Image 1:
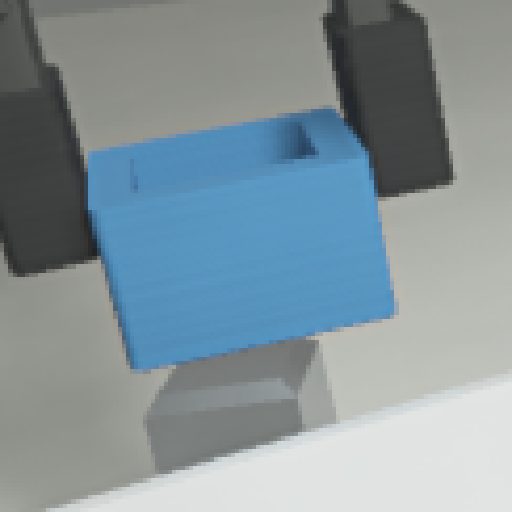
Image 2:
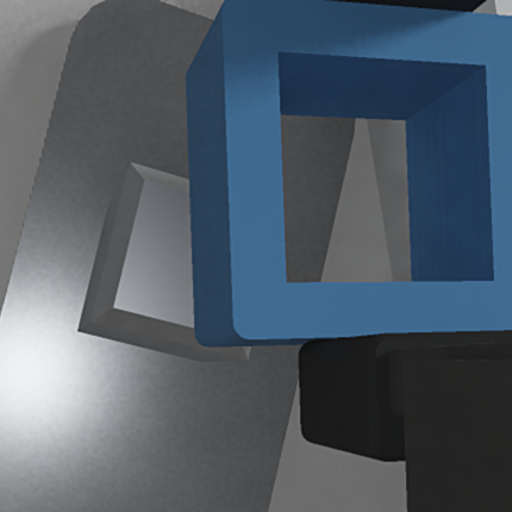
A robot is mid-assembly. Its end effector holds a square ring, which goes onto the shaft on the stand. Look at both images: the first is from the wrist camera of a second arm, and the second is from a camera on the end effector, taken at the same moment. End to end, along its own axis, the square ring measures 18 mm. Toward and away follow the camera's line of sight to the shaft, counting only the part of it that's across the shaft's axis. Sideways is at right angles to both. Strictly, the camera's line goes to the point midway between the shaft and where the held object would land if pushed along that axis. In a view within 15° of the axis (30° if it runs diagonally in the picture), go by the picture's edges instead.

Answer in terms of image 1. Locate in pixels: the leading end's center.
(255, 306)

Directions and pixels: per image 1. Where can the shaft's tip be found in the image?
(231, 363)

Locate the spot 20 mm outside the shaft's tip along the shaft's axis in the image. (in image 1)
(192, 213)

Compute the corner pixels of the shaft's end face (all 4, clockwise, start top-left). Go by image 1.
(185, 350), (298, 334), (280, 378), (158, 395)

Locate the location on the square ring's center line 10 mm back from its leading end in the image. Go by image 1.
(237, 225)

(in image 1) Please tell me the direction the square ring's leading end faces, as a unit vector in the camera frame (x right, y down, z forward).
[0.13, 0.91, 0.40]

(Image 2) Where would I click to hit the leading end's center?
(323, 208)

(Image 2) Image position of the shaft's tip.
(192, 260)

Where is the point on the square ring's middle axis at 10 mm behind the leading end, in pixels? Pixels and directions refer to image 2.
(356, 189)

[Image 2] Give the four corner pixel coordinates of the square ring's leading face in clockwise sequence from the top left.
(184, 64), (442, 80), (452, 340), (194, 347)

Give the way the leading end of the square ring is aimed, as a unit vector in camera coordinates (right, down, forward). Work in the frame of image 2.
[-0.27, 0.02, 0.96]

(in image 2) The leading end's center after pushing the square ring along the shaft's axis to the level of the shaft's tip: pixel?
(295, 223)

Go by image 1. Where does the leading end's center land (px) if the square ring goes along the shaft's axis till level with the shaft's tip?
(275, 389)

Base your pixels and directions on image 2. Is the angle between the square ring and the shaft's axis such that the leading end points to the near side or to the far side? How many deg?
Near side, 1 degree

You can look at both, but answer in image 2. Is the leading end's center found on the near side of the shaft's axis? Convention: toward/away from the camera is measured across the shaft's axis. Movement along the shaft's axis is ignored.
No

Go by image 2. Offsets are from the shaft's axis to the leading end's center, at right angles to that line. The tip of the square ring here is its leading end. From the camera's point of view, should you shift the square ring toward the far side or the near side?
The near side

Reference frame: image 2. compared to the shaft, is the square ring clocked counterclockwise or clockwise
counterclockwise

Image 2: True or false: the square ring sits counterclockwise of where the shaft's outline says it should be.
True.

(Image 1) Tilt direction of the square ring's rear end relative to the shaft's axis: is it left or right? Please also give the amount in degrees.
Right, 1 degree

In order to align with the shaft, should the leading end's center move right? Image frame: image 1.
No

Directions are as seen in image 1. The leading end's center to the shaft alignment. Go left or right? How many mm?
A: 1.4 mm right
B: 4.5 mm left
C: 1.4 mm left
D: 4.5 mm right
B
